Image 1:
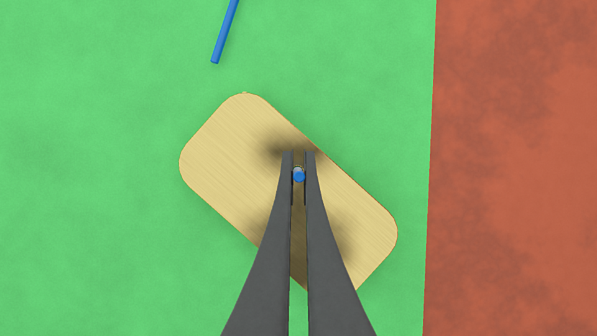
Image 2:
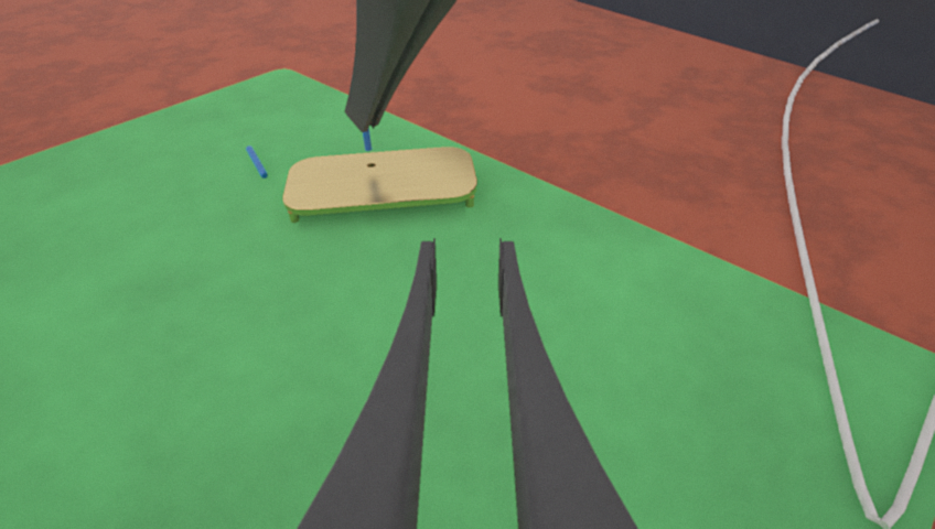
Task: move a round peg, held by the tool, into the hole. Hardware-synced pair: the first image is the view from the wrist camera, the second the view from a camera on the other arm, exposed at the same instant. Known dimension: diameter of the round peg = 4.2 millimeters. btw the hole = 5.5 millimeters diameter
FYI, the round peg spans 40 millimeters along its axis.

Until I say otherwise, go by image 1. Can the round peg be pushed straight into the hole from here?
Yes. It's lined up and straight, so slide it straight in.
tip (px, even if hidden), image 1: [297, 171]
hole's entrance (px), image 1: [297, 171]
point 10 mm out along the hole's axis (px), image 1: [297, 172]
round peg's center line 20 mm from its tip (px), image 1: [298, 173]
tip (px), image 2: [368, 149]
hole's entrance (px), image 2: [371, 165]
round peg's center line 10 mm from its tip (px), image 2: [366, 134]
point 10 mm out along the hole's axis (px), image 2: [369, 150]
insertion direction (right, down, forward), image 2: [0.02, 0.76, 0.65]
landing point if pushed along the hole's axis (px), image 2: [370, 164]
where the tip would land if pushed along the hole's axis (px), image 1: [297, 170]
